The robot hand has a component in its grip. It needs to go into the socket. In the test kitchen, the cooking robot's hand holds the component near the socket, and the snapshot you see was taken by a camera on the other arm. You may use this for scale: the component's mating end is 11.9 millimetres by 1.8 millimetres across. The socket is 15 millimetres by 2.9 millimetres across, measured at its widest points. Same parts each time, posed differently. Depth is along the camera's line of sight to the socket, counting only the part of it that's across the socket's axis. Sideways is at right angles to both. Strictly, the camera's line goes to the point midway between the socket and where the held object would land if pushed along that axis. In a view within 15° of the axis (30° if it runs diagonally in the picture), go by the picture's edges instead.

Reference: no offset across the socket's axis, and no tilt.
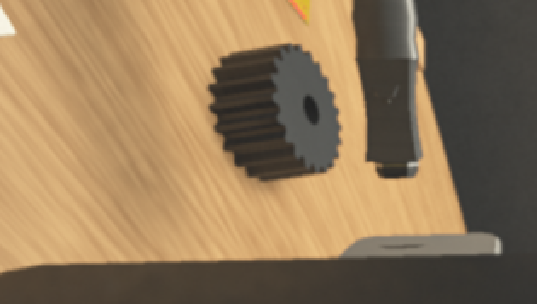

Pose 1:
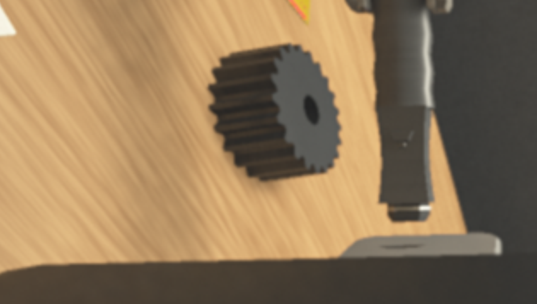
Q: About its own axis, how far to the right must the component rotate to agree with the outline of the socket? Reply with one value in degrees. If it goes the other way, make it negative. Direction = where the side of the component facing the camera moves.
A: 0.0
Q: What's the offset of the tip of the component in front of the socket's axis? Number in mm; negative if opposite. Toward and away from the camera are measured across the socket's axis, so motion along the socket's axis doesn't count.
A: 2.4
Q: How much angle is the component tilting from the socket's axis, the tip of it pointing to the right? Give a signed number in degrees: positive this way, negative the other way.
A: -2.3
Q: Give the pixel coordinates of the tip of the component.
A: (408, 222)
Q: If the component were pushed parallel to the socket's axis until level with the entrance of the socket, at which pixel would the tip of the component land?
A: (410, 248)
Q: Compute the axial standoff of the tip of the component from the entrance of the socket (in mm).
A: 7.5

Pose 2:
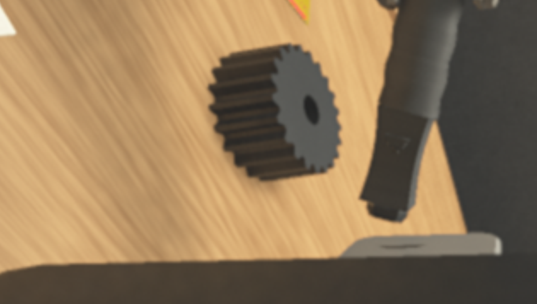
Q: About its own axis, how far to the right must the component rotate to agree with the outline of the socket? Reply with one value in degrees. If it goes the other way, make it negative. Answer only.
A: 1.6
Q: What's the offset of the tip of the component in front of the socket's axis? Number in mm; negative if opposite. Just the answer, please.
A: -1.9
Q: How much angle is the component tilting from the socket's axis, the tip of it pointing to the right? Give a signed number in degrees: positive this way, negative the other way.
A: -15.6
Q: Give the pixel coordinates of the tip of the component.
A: (384, 219)
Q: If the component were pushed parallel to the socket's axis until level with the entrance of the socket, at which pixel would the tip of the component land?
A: (386, 245)
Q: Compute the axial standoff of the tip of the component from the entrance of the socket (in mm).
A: 7.7

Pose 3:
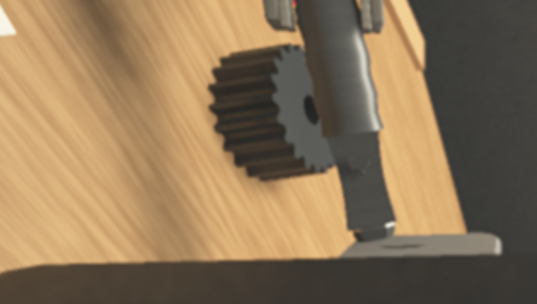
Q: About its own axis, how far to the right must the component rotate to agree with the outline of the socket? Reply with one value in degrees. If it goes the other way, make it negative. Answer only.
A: -15.7
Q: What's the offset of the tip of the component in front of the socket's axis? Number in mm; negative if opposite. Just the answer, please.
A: -6.4
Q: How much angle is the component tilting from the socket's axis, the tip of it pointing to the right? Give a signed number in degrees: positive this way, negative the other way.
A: 6.3
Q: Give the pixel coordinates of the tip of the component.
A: (376, 240)
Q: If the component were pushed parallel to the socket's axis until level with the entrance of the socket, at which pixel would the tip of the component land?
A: (376, 242)
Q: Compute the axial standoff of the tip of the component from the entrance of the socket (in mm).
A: 0.7

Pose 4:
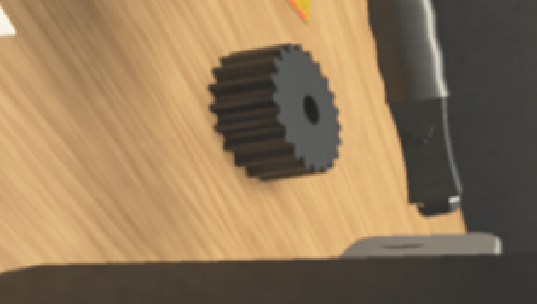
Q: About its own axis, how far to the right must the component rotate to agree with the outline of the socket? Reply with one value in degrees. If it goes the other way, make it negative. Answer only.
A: -3.0
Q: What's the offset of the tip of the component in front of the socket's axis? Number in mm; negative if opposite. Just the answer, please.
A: 4.5
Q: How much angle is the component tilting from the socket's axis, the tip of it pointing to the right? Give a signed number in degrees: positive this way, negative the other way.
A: 7.3
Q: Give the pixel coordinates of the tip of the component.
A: (439, 215)
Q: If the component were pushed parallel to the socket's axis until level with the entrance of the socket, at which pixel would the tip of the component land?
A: (441, 247)
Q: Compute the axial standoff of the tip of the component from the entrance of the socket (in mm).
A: 9.4

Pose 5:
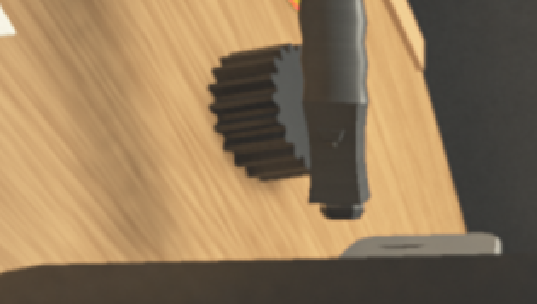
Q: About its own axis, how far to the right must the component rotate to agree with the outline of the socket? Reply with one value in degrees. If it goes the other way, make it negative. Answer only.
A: -1.3
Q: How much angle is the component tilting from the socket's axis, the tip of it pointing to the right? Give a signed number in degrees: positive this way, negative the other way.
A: -3.2
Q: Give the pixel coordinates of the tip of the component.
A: (341, 219)
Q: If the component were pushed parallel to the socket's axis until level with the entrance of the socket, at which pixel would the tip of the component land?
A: (344, 251)
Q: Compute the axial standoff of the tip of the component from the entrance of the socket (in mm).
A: 9.1

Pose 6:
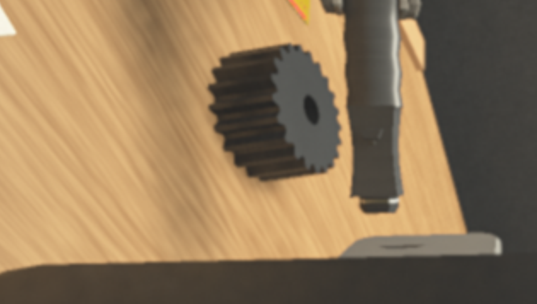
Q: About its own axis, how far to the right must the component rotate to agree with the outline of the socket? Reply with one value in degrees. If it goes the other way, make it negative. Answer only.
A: -1.7
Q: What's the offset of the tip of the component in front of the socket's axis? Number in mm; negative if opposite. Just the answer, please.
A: -10.7
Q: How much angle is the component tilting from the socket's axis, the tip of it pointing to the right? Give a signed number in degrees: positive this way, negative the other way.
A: -2.4
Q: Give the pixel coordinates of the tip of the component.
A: (378, 213)
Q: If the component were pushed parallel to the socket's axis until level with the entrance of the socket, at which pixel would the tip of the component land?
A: (380, 237)
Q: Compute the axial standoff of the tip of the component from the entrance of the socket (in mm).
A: 7.5

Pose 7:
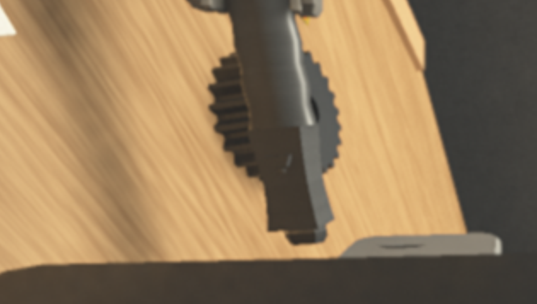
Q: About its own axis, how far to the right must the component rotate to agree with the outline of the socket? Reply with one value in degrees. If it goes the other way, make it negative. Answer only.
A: 4.5
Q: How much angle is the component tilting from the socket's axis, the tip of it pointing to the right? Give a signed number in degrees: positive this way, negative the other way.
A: 3.4
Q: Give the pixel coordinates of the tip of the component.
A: (305, 244)
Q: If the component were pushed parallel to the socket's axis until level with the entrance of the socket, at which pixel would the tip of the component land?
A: (307, 256)
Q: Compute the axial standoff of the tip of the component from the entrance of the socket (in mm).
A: 3.3
